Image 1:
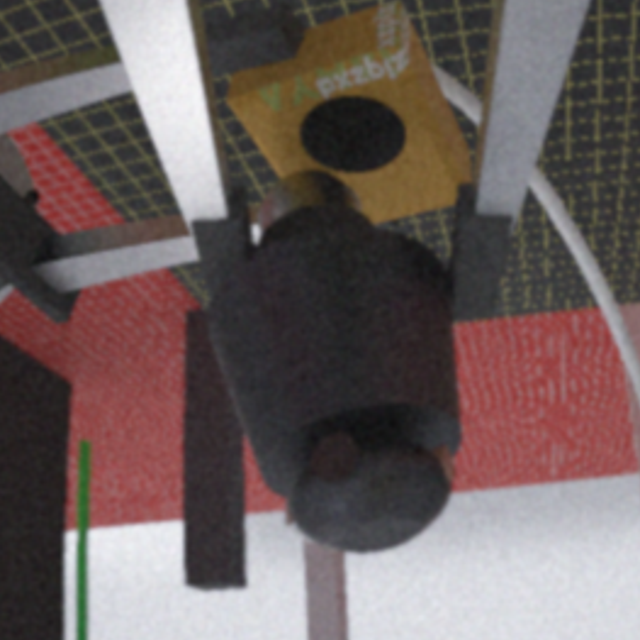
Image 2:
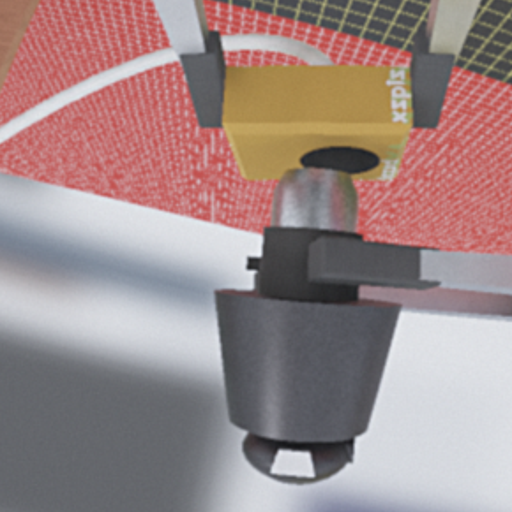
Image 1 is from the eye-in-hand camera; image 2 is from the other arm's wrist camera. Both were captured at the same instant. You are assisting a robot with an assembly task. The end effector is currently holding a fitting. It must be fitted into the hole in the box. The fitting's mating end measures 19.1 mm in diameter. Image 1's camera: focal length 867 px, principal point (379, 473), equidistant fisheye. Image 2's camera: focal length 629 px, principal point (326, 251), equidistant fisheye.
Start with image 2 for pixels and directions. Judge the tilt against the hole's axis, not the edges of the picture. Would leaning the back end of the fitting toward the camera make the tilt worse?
No

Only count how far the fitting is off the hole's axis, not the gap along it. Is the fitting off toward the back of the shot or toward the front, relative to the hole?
Toward the front

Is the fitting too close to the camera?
Yes.

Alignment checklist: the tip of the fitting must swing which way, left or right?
left

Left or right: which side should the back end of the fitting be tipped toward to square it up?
Right

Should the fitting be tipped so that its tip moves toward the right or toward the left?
Its tip should move toward the left.

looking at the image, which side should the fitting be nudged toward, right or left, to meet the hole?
right

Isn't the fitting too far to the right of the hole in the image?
No

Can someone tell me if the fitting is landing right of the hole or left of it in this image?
It's landing left of it.
